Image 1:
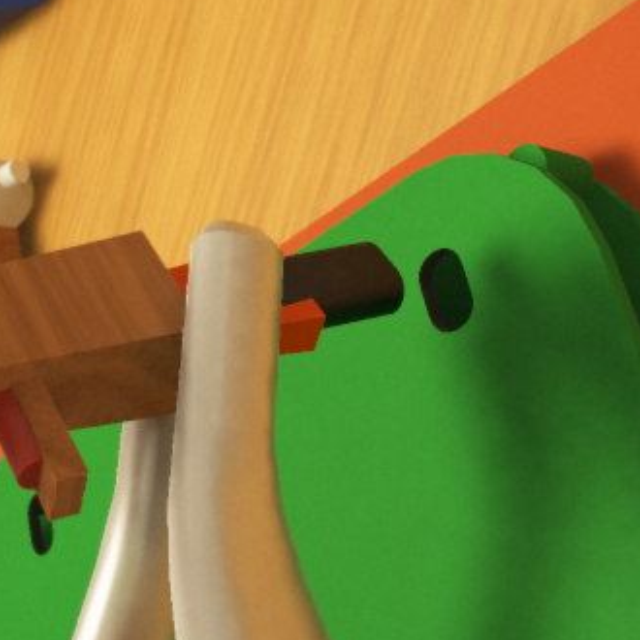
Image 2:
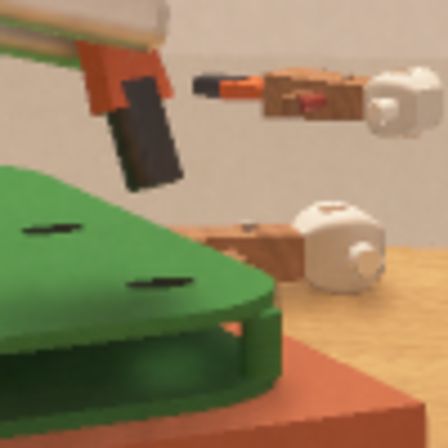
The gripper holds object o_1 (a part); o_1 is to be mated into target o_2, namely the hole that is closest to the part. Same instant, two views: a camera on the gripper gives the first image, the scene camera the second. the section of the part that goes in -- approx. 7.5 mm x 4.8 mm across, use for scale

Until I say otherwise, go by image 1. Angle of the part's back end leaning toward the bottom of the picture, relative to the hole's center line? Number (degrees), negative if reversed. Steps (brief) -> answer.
Tip at (381, 276)
30 mm back along its center line: (80, 336)
If it were straight, that would be at (115, 239)
The difference has a component of 103.9 px toward the bottom of the picture
At about 12.58 px/mm, that's 103.9 / 12.58 = 8.3 mm
Its back end leans asin(8.3 / 30) = 16° that way, so its tip points toward the top of the picture
=> +16

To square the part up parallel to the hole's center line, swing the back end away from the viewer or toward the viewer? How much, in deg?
11° toward

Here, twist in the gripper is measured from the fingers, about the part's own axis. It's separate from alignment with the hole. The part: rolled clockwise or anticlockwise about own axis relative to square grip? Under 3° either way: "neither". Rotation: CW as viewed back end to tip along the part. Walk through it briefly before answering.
Across its tip, its midline runs from (360, 250) to (403, 303)
Square in the fingers, that would run from (366, 240) to (396, 313)
So it's rolled about 24° anticlockwise
=> Anticlockwise

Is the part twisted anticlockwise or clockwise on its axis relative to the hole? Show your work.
Across its tip, its midline runs from (360, 250) to (403, 303)
Matched to the hole, that would run from (366, 240) to (396, 313)
So it's rolled about 24° anticlockwise
=> Anticlockwise

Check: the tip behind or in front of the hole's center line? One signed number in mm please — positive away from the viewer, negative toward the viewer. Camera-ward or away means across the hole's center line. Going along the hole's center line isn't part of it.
-2.8

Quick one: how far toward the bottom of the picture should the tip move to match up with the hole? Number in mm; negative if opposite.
+0.4
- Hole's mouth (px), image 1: (445, 290)
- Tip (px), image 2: (156, 186)
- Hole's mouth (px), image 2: (160, 283)
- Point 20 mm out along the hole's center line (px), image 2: (154, 118)
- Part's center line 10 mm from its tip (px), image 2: (133, 104)
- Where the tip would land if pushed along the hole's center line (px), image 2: (160, 288)
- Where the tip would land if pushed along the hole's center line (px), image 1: (467, 288)

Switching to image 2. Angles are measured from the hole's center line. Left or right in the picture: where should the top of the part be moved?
Right

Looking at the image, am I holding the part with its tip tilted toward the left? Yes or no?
No
